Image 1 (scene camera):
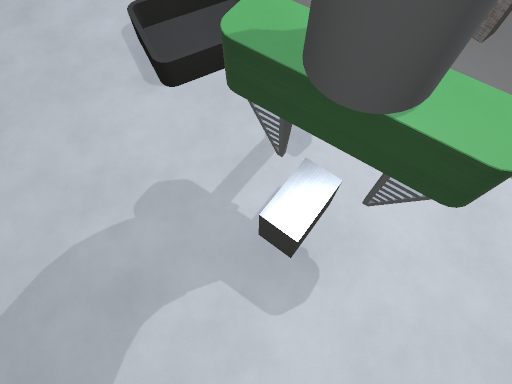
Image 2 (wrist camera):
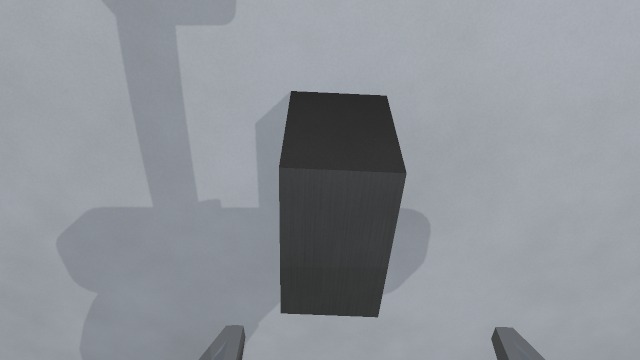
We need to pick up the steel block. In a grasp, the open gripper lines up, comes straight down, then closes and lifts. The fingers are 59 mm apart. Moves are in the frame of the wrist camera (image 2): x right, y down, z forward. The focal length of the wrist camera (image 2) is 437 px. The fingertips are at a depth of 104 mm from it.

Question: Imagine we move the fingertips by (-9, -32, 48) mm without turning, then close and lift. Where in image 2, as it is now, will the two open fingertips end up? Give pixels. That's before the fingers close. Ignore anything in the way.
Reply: (242, 192) and (412, 193)

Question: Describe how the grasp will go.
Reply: It's held firmly, and lifts cleanly.

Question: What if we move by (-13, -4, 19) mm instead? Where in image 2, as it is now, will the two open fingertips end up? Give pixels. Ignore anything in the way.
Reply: (209, 293) and (419, 294)

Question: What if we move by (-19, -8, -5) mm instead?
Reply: (157, 301) and (418, 303)

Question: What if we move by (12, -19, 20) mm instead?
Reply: (297, 239) and (505, 240)
